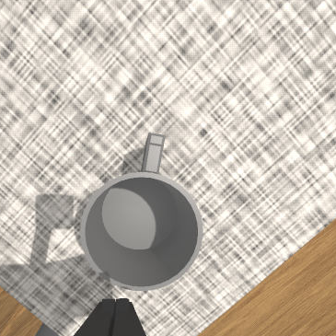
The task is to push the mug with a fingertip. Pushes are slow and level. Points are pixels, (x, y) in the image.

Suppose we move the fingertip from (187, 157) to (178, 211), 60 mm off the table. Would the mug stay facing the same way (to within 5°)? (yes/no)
no
